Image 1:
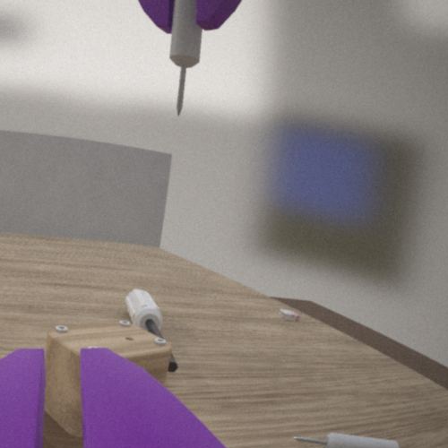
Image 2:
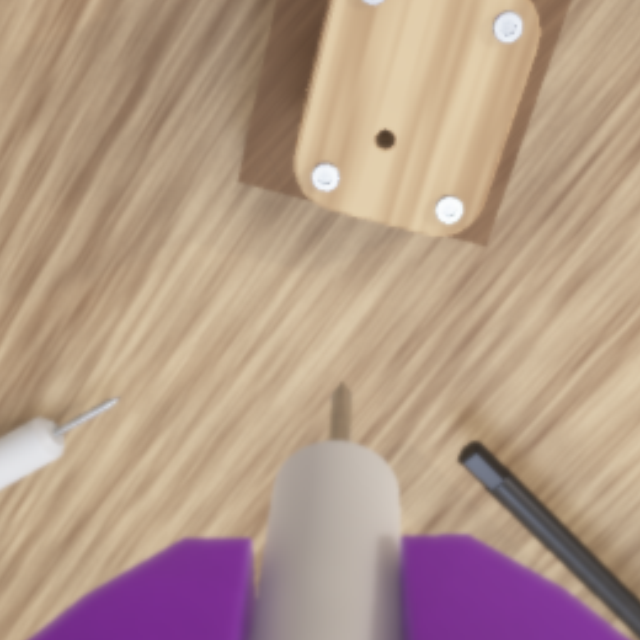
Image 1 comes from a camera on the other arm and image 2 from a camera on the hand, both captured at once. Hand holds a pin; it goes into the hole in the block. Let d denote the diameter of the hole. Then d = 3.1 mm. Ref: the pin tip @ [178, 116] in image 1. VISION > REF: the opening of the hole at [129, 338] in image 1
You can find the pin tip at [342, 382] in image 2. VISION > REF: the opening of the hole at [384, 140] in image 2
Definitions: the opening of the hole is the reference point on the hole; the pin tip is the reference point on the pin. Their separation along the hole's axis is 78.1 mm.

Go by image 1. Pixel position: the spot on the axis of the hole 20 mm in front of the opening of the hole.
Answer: [138, 283]
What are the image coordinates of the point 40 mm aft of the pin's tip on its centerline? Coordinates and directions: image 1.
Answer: [188, 9]
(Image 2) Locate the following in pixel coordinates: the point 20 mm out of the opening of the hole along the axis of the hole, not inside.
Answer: [388, 179]
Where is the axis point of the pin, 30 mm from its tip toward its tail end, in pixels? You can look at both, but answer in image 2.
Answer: [331, 566]
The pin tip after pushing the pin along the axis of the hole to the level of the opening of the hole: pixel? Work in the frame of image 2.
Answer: [348, 153]
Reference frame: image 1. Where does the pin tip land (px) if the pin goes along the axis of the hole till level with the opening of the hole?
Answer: [146, 342]
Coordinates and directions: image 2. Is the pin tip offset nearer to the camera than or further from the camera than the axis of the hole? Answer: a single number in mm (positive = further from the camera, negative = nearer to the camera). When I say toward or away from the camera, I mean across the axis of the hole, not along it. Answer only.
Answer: 1.9
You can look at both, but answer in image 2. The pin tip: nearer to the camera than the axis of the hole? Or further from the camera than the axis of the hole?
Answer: further
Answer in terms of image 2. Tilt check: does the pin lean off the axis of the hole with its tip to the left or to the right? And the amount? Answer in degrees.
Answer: right, 1°
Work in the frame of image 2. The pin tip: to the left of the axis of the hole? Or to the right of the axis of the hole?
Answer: left
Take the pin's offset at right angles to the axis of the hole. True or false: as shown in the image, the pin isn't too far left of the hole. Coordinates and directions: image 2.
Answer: False
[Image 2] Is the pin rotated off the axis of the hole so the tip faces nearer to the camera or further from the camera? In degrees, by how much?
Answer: further, 1°
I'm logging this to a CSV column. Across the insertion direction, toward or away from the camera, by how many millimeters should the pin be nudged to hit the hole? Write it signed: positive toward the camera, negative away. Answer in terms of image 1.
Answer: -1.2
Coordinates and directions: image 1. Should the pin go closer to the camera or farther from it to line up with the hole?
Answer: Farther
